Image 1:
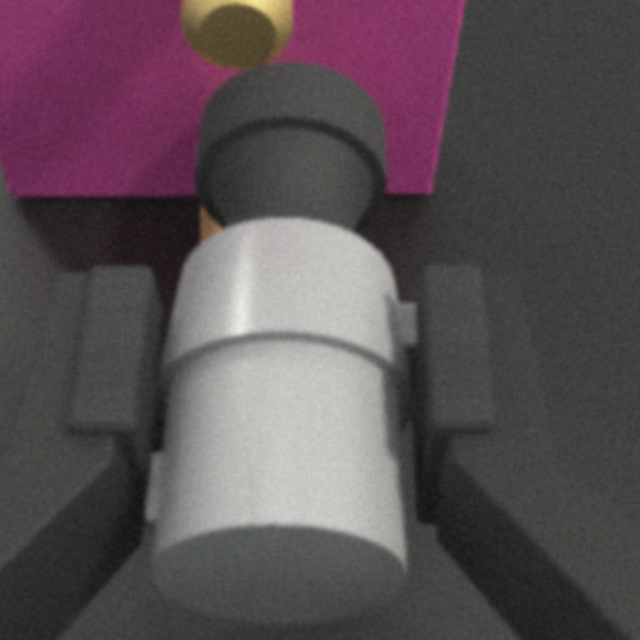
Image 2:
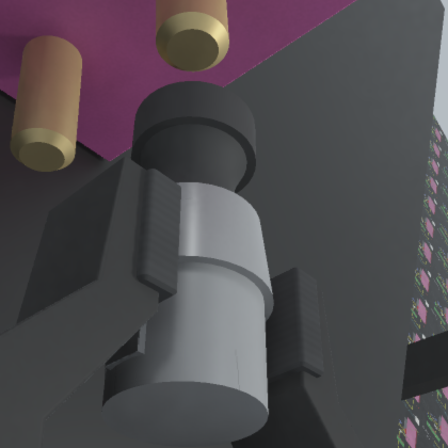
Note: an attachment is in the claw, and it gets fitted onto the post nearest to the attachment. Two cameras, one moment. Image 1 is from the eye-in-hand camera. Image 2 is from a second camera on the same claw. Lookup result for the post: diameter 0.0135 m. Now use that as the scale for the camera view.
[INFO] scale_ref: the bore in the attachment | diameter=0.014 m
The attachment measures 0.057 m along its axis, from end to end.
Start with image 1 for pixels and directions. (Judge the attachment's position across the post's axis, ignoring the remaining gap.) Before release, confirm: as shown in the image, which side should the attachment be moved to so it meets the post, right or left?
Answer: Left
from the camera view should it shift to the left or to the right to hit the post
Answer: to the left
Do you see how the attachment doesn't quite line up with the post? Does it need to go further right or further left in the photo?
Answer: It needs to go further left.
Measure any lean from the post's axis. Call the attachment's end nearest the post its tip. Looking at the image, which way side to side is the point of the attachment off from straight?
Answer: Right
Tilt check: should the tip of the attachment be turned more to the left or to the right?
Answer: left
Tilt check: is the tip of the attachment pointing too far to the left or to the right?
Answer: right
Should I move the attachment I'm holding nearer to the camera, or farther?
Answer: I should move it nearer.
